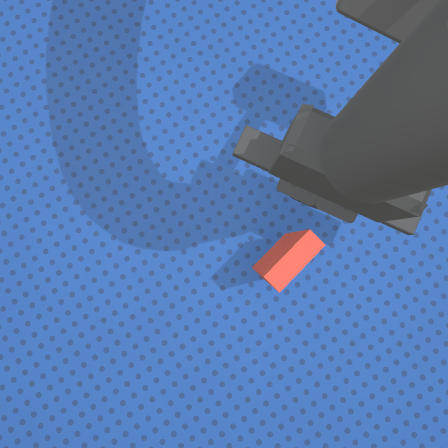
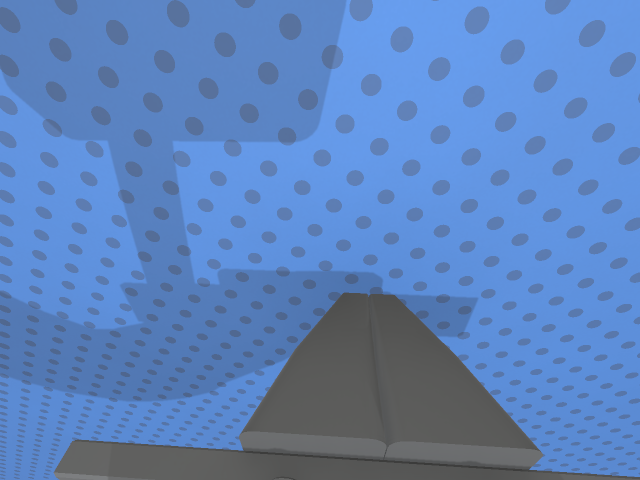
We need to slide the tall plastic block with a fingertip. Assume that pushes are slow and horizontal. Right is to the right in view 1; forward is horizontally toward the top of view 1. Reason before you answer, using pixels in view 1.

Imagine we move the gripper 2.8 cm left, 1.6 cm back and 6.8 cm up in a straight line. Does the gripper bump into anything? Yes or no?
Path of the gripper's tip: [304, 193] to [290, 200]
Height above the table: 1.2 cm to 8.0 cm
Nothing is in the way.
Answer: No
